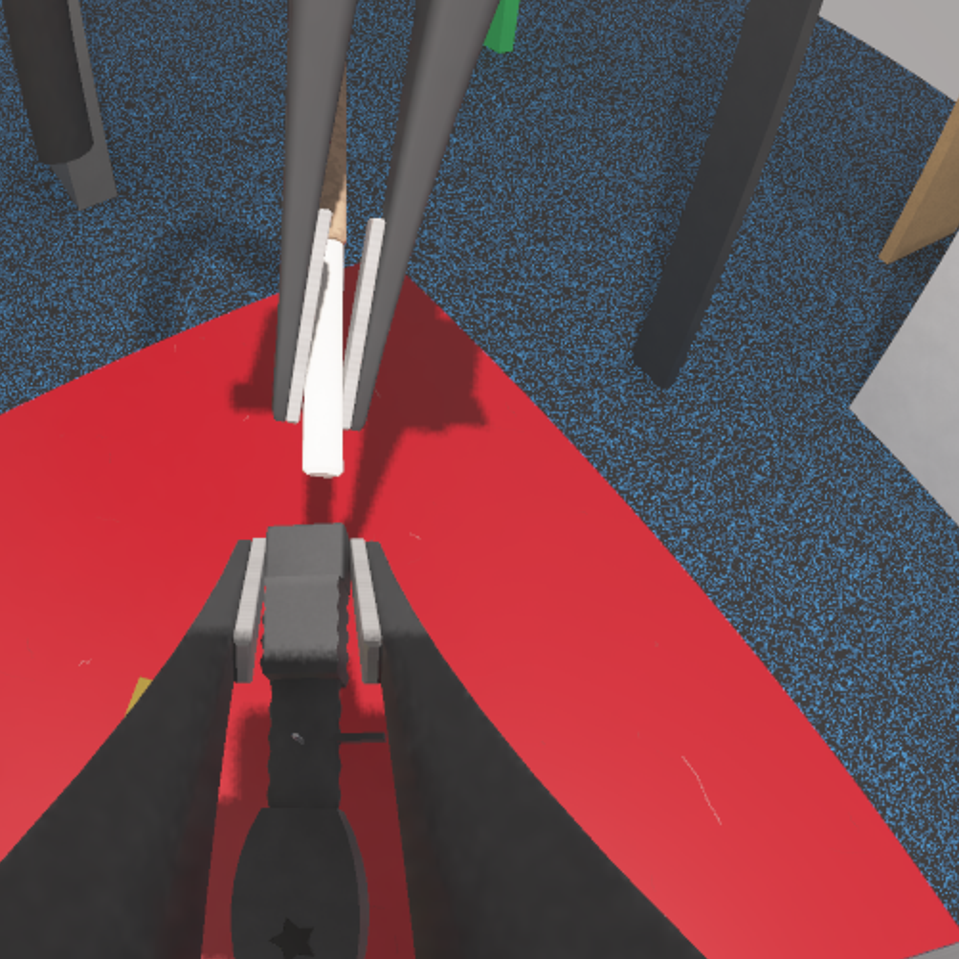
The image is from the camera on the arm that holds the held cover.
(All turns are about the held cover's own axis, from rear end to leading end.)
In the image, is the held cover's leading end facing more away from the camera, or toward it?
away

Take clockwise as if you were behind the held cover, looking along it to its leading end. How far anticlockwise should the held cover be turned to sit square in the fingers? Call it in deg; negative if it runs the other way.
-11
